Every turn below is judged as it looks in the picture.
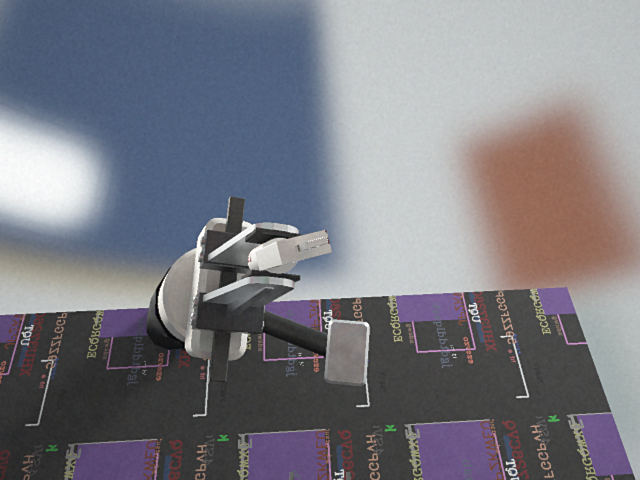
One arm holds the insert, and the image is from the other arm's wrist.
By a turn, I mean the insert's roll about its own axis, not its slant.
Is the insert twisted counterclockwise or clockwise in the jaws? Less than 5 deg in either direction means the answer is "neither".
Counterclockwise
